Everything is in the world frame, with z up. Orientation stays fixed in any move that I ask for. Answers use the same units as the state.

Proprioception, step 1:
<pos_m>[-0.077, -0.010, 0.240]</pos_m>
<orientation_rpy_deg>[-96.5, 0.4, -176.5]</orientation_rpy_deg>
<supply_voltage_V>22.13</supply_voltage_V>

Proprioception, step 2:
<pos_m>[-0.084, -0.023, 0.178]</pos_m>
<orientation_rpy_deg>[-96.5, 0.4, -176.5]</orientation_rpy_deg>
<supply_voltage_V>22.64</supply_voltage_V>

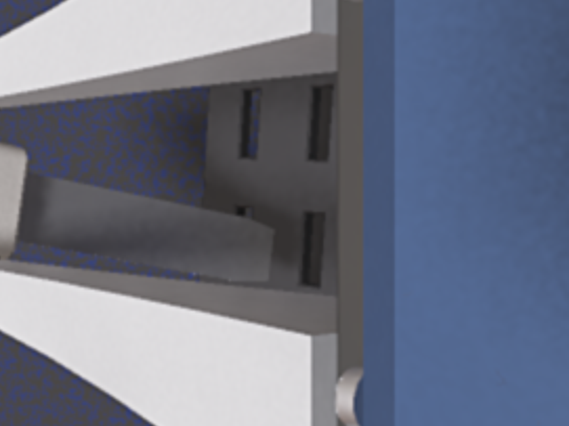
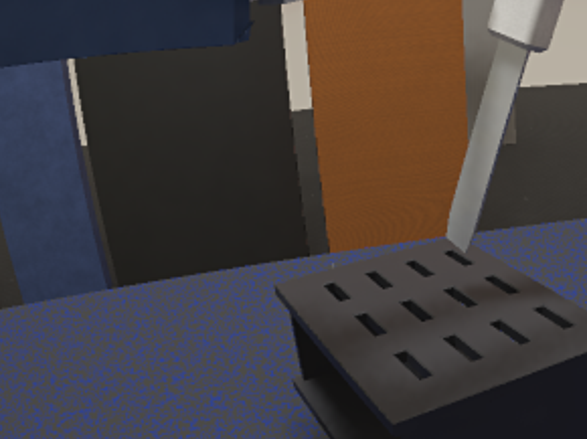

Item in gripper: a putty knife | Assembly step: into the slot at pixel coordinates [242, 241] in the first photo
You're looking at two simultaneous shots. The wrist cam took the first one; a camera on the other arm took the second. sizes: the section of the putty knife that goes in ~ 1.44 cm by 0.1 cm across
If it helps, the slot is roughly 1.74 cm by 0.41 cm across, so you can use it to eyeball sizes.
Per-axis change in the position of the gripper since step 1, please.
[-0.007, -0.013, -0.062]
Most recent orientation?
[-96.5, 0.4, -176.5]
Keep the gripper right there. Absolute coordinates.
[-0.084, -0.023, 0.178]
